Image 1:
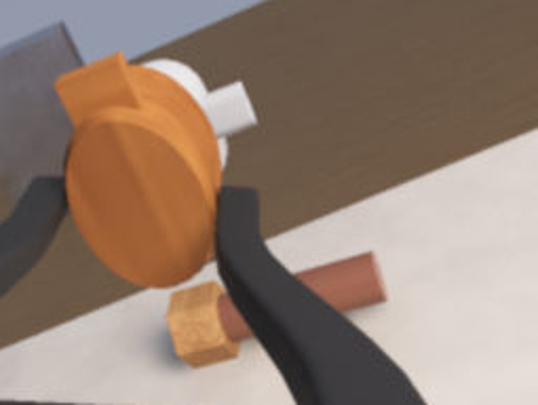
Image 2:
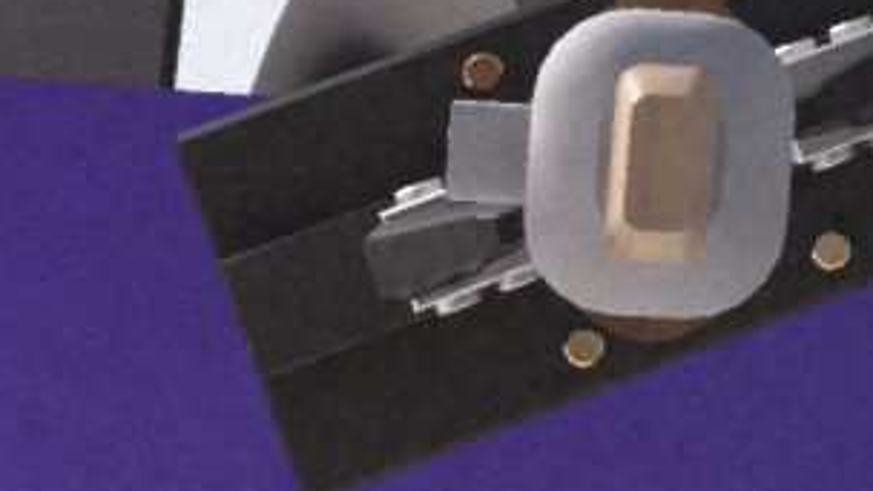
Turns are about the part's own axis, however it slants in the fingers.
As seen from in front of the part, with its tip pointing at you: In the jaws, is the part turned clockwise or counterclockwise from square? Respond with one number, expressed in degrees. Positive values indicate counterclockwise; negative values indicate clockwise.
-24.7

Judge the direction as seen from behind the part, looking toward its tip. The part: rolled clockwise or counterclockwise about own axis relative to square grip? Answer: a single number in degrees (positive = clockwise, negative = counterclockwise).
-24.7
